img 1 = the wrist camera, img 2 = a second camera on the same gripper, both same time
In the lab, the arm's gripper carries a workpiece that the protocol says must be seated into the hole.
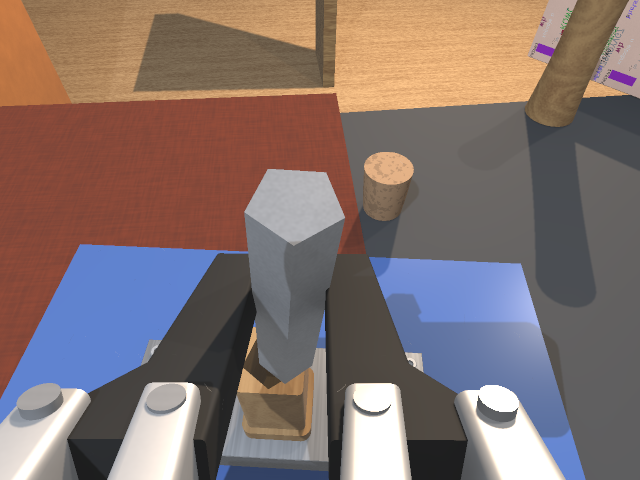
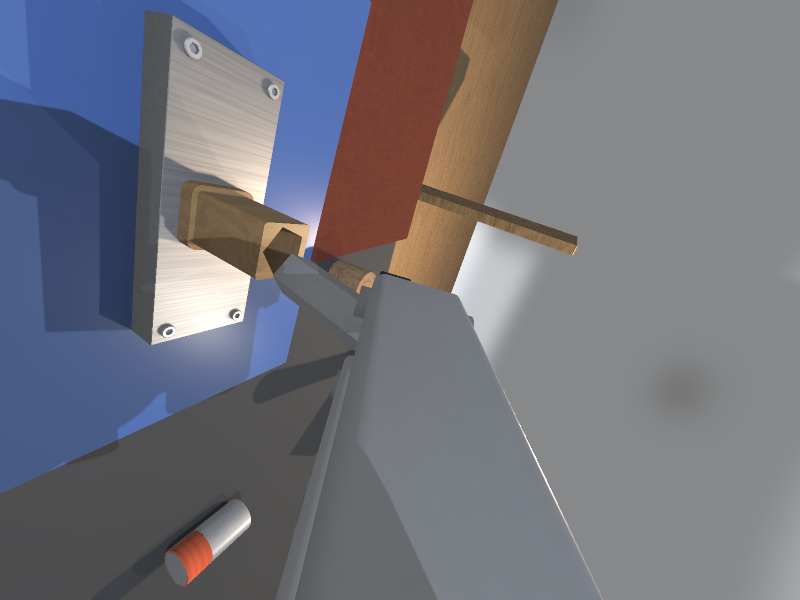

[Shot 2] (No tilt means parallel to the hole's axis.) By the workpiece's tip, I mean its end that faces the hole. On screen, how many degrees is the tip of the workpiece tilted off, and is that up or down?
7°, up
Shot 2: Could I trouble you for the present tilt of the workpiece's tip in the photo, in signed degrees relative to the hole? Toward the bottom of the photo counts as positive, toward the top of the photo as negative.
-7°
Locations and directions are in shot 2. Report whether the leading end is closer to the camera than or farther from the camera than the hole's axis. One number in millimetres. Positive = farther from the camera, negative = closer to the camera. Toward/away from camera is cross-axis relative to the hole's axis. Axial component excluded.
0
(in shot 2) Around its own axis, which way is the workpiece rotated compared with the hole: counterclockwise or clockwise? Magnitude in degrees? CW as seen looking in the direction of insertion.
3° counterclockwise
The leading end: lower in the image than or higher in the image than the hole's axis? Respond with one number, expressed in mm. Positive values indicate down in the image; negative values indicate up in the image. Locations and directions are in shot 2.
5
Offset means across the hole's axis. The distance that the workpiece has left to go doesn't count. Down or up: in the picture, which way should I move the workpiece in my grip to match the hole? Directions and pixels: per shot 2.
up
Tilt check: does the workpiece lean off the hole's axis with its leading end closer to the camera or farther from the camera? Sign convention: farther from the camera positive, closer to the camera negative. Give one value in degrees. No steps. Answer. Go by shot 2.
4
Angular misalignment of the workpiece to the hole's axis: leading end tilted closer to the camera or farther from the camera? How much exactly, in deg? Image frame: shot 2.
4° farther
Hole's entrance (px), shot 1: (272, 359)
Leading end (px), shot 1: (286, 356)
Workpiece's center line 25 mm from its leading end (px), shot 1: (288, 321)
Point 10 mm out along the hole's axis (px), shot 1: (269, 344)
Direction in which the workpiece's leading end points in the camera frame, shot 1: [-0.08, 0.55, 0.83]
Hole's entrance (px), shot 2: (284, 251)
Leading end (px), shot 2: (292, 273)
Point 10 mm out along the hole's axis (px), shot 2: (305, 261)
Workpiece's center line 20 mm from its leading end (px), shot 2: (332, 302)
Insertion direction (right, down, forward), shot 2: [-0.85, -0.42, 0.33]
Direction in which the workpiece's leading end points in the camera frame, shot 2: [-0.77, -0.51, 0.39]
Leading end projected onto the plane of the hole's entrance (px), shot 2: (276, 264)
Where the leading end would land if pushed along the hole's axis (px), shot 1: (287, 367)
